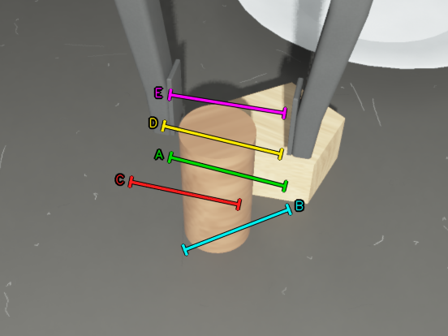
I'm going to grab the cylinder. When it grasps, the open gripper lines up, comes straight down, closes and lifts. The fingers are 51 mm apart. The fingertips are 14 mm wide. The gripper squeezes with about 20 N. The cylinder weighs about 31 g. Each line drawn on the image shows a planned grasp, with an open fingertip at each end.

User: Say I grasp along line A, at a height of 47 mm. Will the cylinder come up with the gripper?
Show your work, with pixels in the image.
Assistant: Open fingertips: (170, 157) and (284, 186)
Way in: clear.
The fingers overlap it by 18 mm from their tips.
Width at the pads: 31 mm
Once gripped, the pads press on it head-on.
Weight: about 31 g
Center of mass: (217, 182), 5 mm horizontally from the middle of where it's gripped
The pads can hold that.
Answer: Yes
